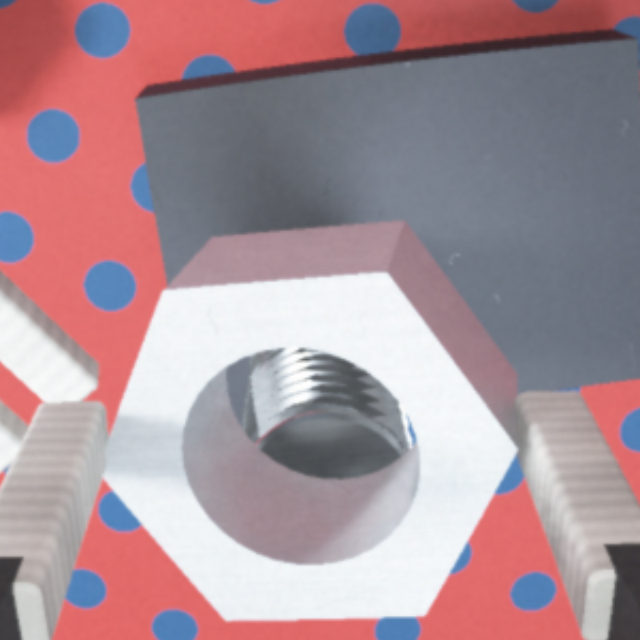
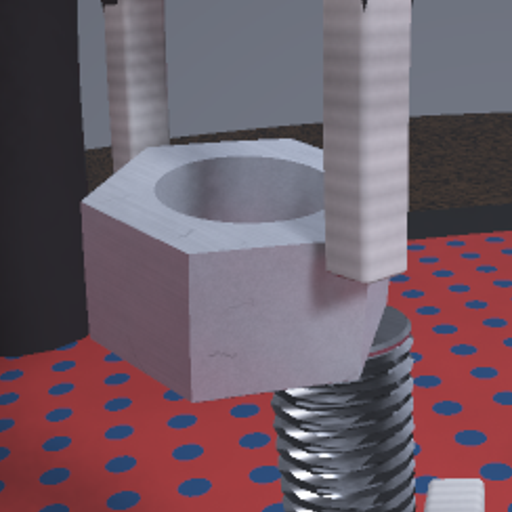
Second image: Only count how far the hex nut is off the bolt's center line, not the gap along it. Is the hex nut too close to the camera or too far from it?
Too close
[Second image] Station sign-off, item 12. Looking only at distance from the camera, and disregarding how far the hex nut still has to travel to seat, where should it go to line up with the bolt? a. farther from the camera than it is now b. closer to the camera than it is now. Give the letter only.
a
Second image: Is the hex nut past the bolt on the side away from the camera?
No
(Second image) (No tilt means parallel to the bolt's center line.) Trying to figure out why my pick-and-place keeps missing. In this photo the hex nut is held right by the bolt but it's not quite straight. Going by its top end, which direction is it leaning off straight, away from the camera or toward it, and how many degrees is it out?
Toward the camera, 8°
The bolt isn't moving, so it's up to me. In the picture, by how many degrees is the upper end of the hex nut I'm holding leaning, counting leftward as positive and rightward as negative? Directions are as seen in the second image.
-6°
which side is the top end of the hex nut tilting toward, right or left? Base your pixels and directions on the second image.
right
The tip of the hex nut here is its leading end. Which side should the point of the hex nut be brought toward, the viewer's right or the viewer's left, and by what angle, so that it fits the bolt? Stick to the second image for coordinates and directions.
The viewer's right, 6°
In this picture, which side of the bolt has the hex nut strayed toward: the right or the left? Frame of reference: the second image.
It has strayed toward the left.
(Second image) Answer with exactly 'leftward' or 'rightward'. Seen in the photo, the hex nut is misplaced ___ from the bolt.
leftward
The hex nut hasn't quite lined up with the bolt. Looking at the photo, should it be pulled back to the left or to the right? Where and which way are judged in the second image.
It should be pulled back to the right.
